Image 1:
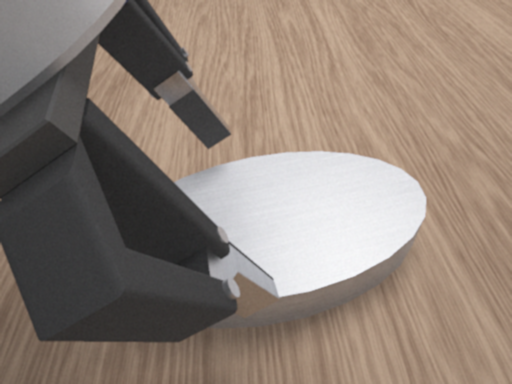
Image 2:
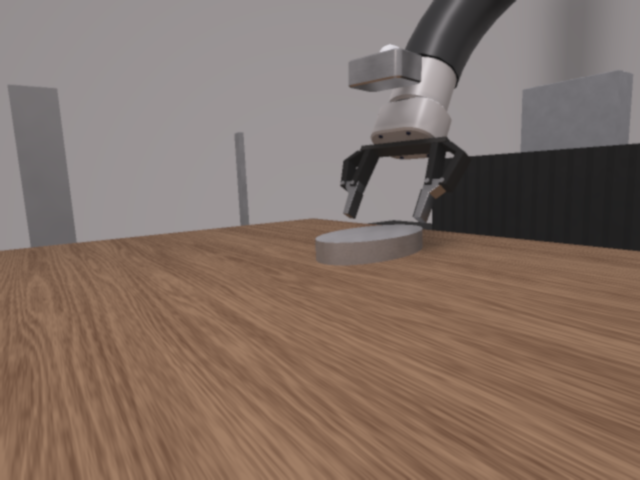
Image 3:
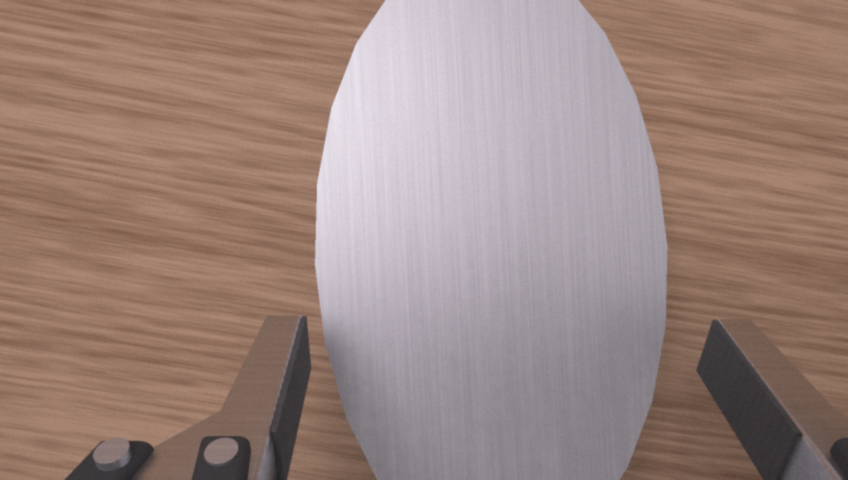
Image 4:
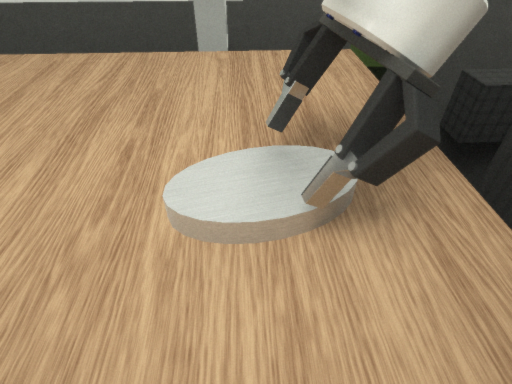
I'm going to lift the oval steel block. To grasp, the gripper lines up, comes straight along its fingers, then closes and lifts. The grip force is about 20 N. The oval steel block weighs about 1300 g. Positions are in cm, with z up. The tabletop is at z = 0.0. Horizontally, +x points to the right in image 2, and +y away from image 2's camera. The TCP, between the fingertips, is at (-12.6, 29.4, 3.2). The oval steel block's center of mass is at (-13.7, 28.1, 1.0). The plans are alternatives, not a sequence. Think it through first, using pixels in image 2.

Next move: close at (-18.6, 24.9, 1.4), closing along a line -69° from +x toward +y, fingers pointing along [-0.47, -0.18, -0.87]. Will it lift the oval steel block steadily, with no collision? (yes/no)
Open fingertips: (308, 239) and (341, 251)
Their height above the table: 1.4 cm
Way in: clear.
The fingers overlap it by 1.0 cm from their tips.
They meet a corner or a slope.
That's too steep for friction to hold.
Answer: no

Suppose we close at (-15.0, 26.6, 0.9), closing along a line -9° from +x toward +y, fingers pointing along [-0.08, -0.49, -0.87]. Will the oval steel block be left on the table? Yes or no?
Open fingertips: (319, 246) and (404, 245)
Their height above the table: 0.9 cm
Way in: a finger hits the oval steel block at (405, 232).
Answer: Yes
